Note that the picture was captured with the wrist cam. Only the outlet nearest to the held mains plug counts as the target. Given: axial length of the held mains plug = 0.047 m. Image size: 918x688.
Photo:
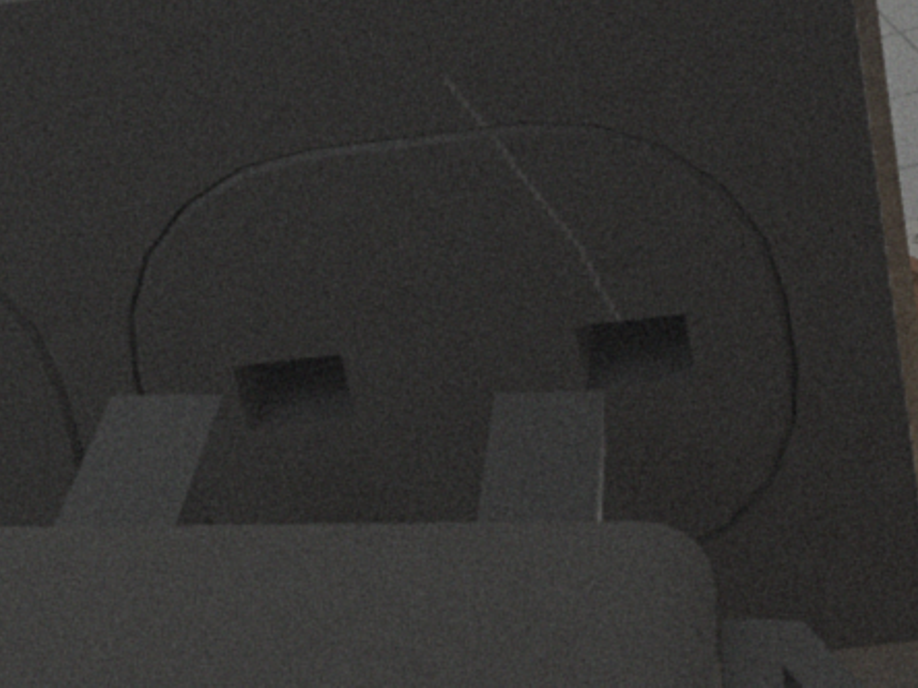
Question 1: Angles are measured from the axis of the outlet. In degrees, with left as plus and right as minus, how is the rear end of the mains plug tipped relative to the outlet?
-2°
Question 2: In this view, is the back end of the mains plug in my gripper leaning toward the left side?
No
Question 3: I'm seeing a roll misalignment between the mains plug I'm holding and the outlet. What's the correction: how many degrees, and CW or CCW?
9° CCW
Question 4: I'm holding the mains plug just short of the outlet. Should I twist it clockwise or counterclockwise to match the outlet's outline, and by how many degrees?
Counterclockwise, 9 degrees.
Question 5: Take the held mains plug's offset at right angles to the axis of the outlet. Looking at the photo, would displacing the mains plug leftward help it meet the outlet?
No
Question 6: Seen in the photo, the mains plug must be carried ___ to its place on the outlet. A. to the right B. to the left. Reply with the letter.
A
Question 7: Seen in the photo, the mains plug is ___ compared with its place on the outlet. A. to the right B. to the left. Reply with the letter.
B
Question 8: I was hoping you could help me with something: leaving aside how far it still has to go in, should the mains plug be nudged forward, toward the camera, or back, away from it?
back
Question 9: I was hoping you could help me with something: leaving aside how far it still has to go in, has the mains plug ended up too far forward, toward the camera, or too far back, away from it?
forward
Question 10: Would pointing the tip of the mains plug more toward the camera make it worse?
No
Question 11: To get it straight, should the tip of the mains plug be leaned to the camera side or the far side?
Lean it 2° to the camera side.
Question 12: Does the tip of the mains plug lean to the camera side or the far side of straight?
It leans to the far side, by 2°.
